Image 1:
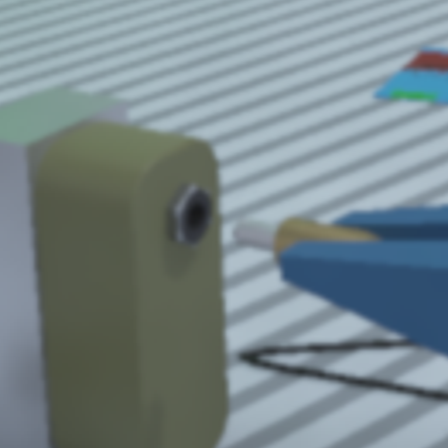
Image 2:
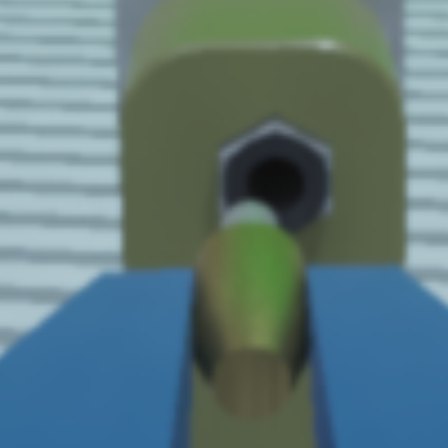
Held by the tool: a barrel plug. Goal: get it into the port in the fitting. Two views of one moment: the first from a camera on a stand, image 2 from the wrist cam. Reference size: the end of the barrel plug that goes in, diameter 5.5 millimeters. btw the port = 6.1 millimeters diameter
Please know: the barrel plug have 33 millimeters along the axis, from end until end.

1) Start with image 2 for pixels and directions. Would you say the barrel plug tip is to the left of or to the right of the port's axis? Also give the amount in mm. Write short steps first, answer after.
Tip at (249, 226), port at (275, 184)
Gap along the axis ≈ 11.9 mm
Pushed straight in, it lands at (248, 183)
Its miss has a component of 26.7 px to the left
Scale that way ≈ 9.92 px/mm
Offset = 26.7 / 9.92 = 2.7 mm
Answer: 2.7 mm left
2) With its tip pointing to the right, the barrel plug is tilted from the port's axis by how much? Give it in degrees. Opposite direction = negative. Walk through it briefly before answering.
Tip at (249, 226)
30 mm back along its center line: (251, 364)
If it were straight, that would be at (251, 364)
The difference has a component of 0.0 px to the right
At about 12.48 px/mm, that's 0.0 / 12.48 = 0.0 mm
Its rear end leans asin(0.0 / 30) = 0° that way
Answer: 0
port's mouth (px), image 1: (195, 216)
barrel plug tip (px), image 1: (238, 230)
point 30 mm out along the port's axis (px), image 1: (326, 244)
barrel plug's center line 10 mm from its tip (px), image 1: (282, 240)
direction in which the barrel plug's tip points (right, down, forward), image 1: [-0.83, -0.17, 0.54]
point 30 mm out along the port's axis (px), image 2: (282, 305)
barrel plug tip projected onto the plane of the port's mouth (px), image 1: (187, 219)
